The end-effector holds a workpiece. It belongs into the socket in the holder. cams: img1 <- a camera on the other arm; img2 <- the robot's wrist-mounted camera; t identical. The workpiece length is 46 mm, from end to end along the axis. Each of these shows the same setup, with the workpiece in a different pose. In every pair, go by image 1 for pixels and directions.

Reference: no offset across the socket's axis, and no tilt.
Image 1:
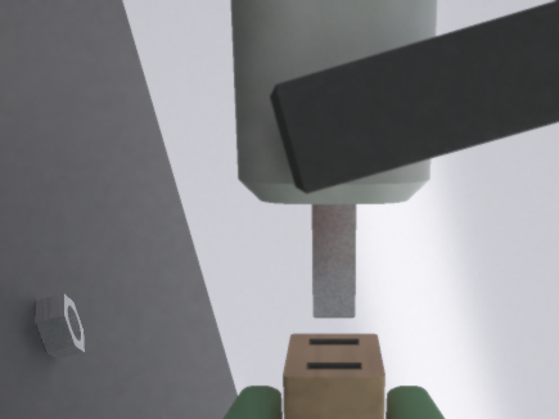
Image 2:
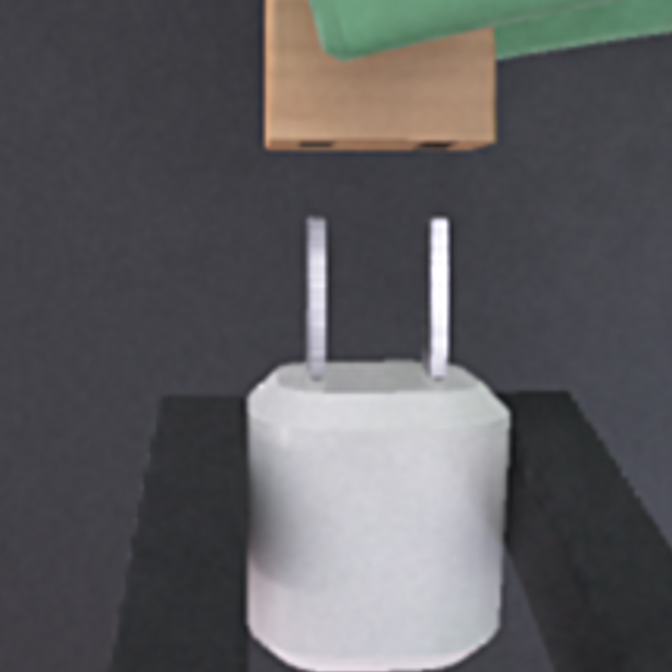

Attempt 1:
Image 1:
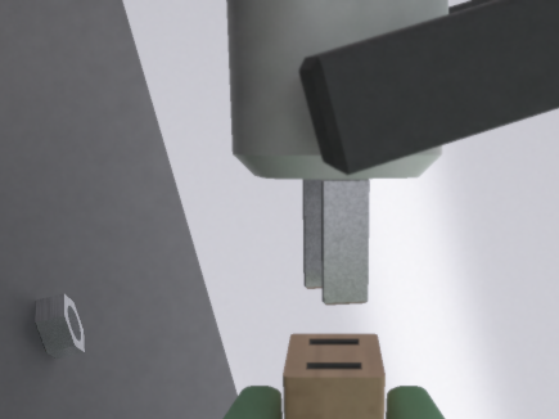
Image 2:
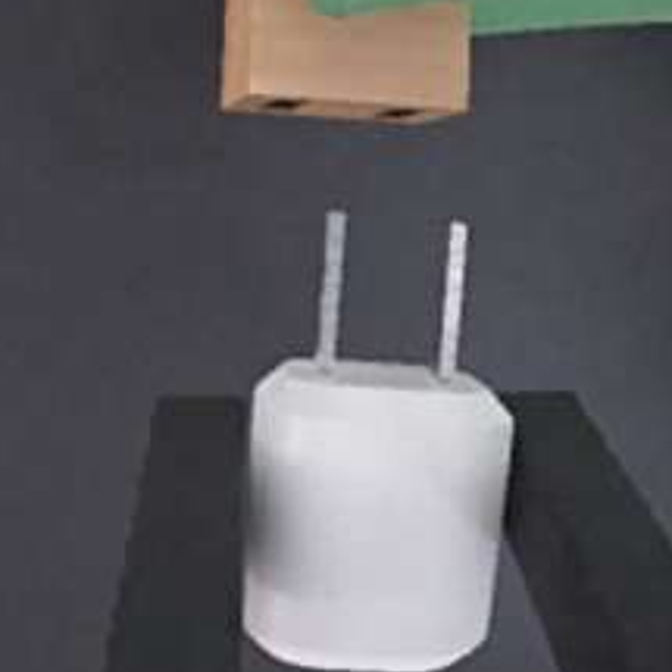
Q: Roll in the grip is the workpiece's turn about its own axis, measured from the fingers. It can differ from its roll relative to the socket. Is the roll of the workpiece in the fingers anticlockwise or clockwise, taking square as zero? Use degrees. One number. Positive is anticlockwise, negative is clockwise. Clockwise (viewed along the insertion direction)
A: 1.4

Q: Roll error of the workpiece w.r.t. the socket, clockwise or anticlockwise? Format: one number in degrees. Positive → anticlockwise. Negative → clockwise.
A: 13.6

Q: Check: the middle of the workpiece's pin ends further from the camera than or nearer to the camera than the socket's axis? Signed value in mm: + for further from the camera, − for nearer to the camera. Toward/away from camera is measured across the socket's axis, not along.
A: -6.5

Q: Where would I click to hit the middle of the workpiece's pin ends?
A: (334, 295)

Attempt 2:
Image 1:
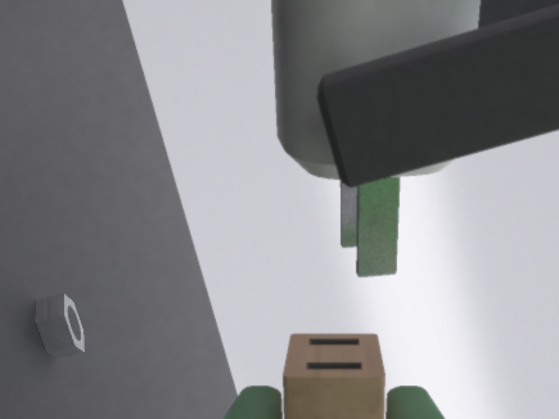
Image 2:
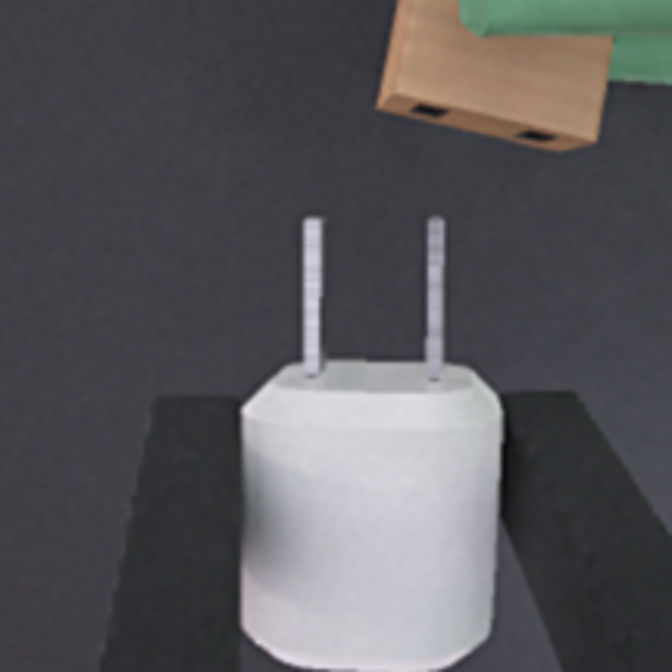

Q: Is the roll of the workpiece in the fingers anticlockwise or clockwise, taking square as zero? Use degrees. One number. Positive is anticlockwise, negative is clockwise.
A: 11.1

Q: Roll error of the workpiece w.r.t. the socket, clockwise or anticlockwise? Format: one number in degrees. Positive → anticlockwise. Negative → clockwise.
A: 11.1

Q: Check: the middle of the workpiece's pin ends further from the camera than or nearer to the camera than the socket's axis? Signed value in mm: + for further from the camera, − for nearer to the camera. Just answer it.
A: 10.6

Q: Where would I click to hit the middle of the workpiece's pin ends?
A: (367, 260)
